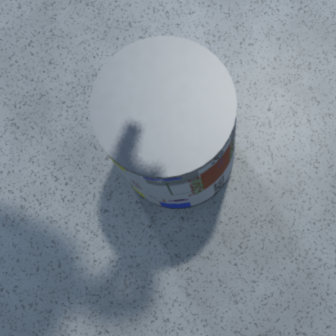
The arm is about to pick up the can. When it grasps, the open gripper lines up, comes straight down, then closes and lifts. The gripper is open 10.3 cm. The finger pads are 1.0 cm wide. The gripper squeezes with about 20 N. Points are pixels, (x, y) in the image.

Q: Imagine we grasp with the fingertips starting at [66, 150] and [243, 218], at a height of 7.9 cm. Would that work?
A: No
